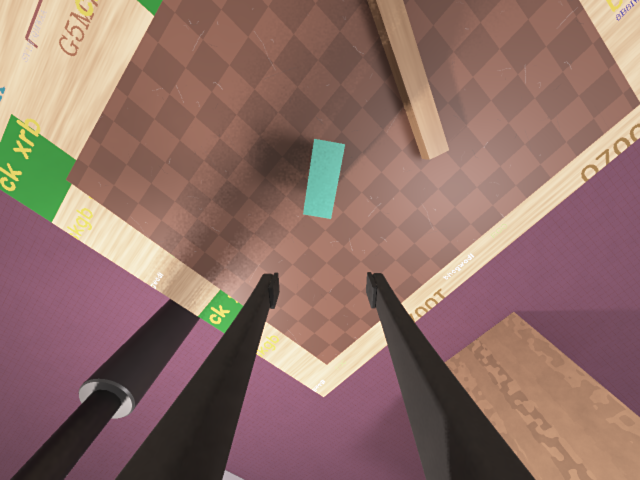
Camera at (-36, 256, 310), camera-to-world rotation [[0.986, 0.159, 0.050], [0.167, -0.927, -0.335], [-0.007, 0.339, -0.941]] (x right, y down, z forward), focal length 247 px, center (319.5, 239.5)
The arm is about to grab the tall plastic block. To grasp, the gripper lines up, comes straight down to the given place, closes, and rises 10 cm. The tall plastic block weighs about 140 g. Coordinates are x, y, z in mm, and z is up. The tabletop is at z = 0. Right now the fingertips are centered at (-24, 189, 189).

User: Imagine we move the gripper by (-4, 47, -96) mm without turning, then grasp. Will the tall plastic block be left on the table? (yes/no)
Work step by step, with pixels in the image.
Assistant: Open fingertips: (298, 177) and (355, 177)
Their height above the table: 93 mm
Way in: clear.
The fingers overlap it by 22 mm from their tips.
Width at the pads: 24 mm
Once gripped, the pads press on it head-on.
Weight: about 140 g
Center of mass: (322, 174), 1 mm horizontally from the middle of where it's gripped
The pads can hold that.
Answer: no

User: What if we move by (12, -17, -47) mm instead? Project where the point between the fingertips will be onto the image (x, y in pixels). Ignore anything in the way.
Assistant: (334, 273)

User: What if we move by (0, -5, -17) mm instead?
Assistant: (321, 275)

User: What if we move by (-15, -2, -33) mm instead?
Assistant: (299, 257)

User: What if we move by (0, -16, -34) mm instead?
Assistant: (318, 278)

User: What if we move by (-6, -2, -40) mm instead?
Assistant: (313, 254)

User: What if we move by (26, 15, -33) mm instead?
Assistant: (365, 244)

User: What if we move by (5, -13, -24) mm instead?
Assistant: (326, 281)

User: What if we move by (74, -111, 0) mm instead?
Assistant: (398, 432)
